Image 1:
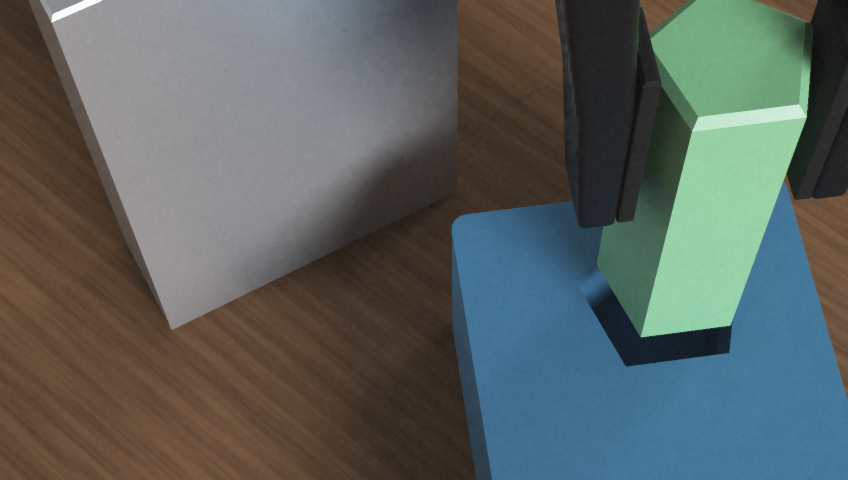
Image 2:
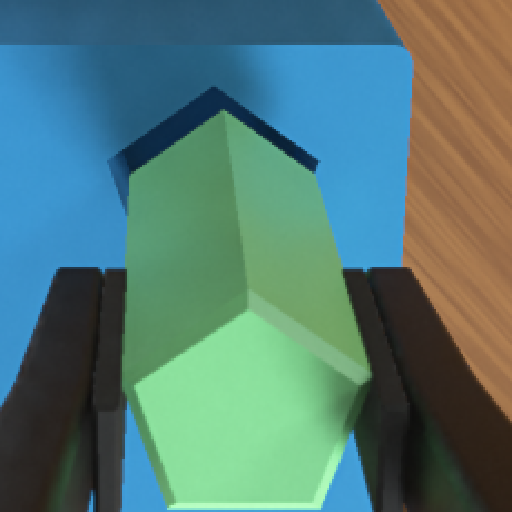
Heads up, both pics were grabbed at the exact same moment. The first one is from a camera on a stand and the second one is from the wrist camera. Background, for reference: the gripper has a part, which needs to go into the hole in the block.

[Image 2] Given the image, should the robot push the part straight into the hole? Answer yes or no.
Yes. It's lined up and straight, so push it straight in.
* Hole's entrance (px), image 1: [662, 295]
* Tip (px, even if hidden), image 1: [671, 279]
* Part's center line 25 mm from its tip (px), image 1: [693, 199]
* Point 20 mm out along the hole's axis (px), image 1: [678, 234]
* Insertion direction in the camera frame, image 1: [0.02, 0.47, 0.88]
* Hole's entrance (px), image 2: [212, 193]
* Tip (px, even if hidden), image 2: [221, 200]
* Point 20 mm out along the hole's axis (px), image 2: [218, 249]
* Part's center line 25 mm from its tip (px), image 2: [230, 274]
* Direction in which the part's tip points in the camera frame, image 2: [0.00, -0.36, 0.93]
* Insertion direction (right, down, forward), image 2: [0.00, -0.36, 0.93]
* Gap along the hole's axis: 4.3 mm
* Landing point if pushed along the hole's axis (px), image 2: [220, 189]
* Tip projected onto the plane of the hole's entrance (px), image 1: [668, 291]
